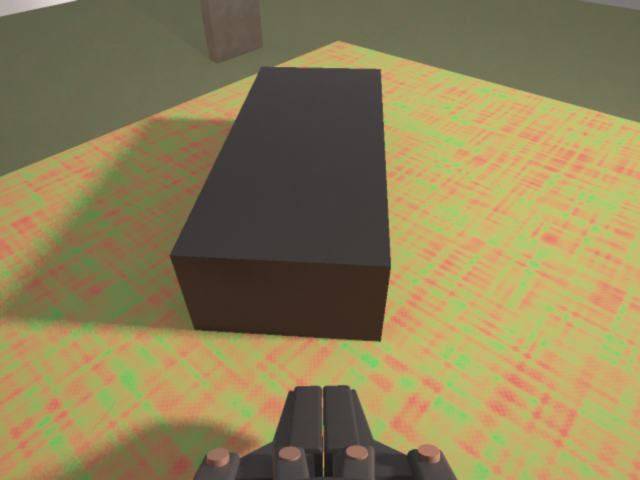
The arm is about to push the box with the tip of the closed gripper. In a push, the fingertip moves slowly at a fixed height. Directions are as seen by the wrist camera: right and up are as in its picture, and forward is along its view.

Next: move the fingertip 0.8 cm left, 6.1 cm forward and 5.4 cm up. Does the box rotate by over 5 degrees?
No.

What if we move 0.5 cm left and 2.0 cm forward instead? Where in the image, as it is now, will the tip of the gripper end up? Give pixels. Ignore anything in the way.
(307, 384)
